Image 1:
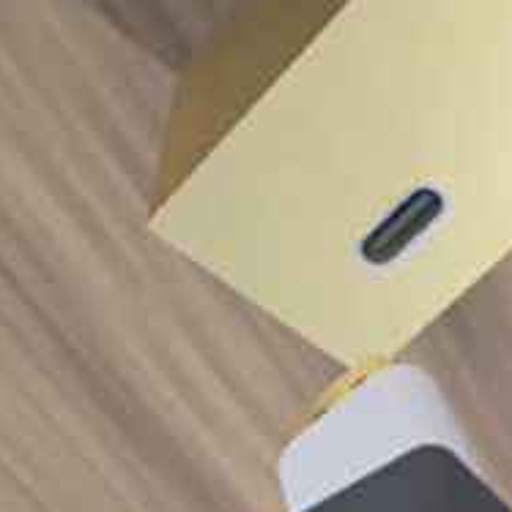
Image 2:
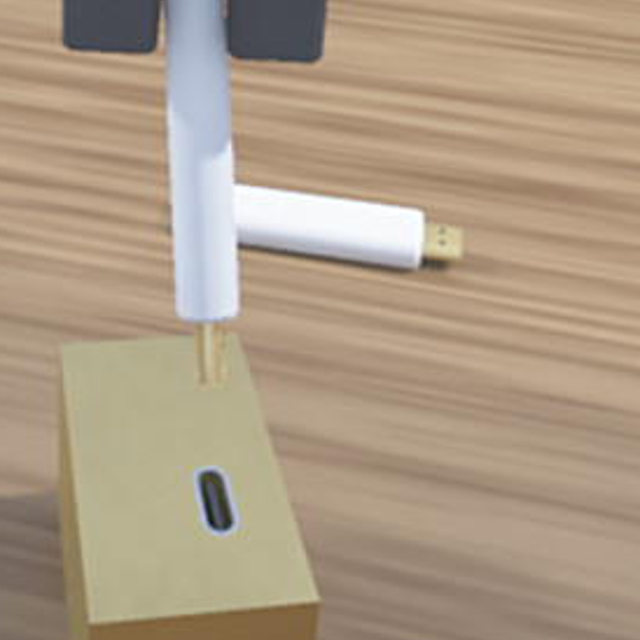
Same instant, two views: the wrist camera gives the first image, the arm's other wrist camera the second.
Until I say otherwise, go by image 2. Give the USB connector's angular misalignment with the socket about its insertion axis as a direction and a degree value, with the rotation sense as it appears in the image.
clockwise 11 deg
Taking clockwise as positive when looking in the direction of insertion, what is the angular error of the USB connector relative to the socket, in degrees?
11°
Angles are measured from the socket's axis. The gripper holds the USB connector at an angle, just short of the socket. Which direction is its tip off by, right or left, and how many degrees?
Right, 6 degrees
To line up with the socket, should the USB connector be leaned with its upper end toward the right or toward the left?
Its upper end should be leaned toward the right.
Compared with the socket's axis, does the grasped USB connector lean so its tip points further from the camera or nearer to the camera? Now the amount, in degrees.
18° nearer
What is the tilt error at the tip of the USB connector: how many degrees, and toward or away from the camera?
18° toward the camera
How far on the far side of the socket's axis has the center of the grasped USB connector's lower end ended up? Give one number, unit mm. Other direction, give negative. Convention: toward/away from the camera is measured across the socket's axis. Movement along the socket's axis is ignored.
-4.0
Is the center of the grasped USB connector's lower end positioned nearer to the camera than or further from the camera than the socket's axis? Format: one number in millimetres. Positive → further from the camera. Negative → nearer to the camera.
-4.0
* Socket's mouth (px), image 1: [401, 226]
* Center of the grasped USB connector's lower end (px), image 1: [344, 393]
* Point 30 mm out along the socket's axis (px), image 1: [398, 473]
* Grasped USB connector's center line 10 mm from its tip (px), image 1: [366, 452]
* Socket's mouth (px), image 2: [215, 500]
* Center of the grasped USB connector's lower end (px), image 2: [211, 372]
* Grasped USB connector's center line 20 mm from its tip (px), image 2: [202, 173]
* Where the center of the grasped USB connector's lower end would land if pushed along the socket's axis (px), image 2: [201, 527]
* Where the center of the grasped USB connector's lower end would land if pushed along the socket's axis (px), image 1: [352, 238]
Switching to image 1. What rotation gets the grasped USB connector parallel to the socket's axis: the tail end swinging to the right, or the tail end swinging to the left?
Left
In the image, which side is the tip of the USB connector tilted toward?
Left
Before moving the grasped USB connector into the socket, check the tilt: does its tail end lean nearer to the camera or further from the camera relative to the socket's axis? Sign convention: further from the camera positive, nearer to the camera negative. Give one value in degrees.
-16
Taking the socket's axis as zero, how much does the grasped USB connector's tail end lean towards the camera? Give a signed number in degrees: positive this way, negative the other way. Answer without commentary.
16
